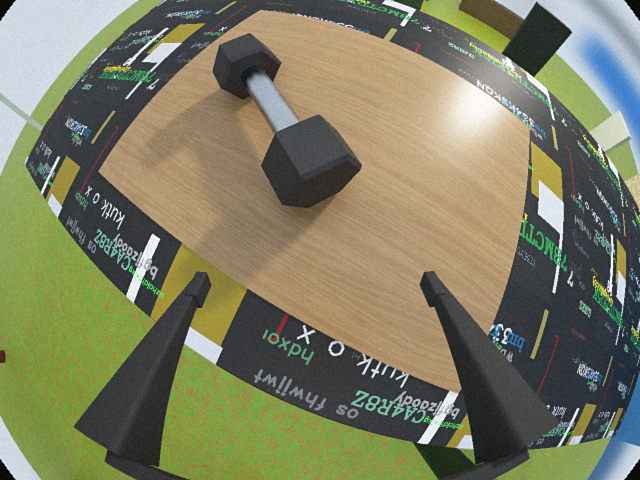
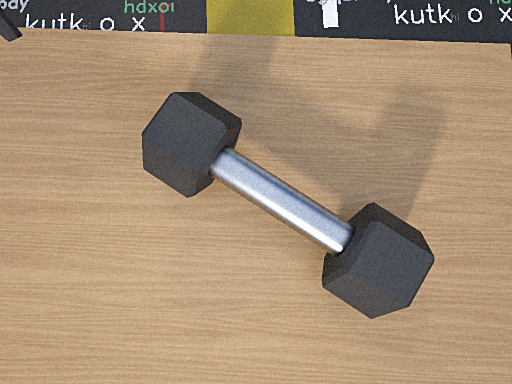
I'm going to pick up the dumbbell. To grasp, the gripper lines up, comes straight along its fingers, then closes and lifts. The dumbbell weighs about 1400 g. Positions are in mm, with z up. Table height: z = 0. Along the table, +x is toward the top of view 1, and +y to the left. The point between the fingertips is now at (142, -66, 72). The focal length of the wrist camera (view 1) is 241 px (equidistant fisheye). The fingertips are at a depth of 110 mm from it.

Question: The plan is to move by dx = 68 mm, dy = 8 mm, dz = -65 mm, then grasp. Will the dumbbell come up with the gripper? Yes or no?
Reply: No
